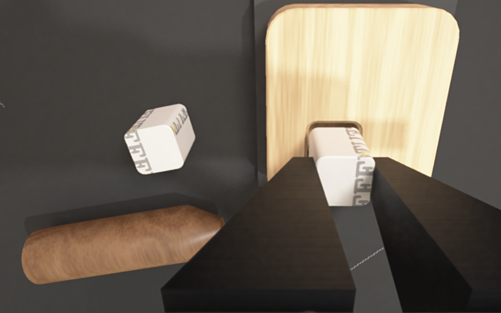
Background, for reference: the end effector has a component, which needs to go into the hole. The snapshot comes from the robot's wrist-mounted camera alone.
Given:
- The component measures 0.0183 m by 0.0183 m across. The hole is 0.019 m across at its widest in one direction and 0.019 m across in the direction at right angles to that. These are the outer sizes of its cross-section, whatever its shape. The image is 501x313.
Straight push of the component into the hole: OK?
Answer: Yes. It's lined up and straight, so guide it straight in.
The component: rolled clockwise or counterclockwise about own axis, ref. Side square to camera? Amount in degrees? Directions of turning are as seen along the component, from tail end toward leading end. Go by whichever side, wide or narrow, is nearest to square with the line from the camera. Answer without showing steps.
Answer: 20° clockwise
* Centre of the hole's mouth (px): [332, 147]
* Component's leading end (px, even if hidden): [333, 149]
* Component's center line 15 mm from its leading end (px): [339, 169]
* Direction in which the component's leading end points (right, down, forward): [0.00, -0.41, 0.91]
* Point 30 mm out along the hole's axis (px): [346, 190]
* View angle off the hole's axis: 27°
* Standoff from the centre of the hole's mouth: 0.0016 m
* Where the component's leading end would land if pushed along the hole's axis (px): [332, 147]
